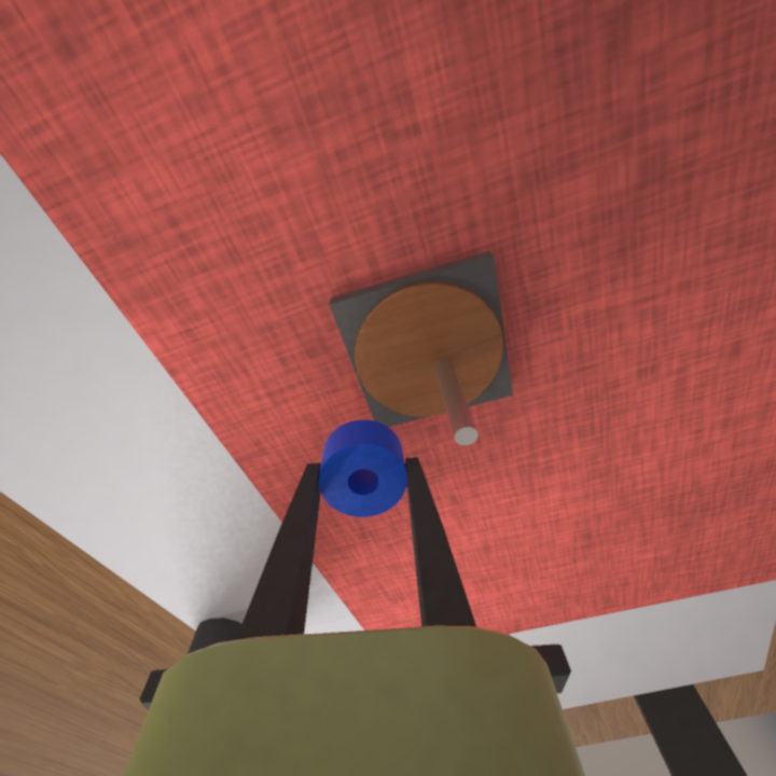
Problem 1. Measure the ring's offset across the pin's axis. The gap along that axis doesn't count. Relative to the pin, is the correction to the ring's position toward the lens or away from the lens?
Away from the lens
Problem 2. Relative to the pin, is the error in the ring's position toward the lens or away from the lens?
Toward the lens
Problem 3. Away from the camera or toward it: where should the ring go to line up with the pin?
Away from it
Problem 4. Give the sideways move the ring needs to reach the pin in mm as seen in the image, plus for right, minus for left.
+42 mm
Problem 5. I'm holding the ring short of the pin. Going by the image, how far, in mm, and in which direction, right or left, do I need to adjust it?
42 mm, right
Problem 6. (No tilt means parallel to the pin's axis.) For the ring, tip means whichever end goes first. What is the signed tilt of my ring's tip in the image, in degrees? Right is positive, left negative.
-3°
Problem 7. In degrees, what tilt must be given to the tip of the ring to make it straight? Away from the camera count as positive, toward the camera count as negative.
-9°
